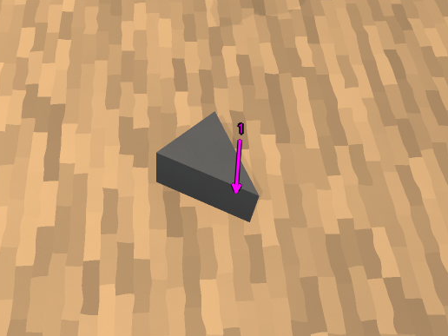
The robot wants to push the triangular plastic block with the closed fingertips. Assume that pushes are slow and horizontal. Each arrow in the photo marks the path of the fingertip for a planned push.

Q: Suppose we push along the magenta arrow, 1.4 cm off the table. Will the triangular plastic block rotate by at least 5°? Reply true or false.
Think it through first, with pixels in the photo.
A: The push goes from (239, 140) to (236, 191).
In the photo, it goes mostly down.
The center of mass is at (207, 167).
The push's line passes right of the center of mass.
Pushing down, right of the center of mass, turns it clockwise.
Answer: true
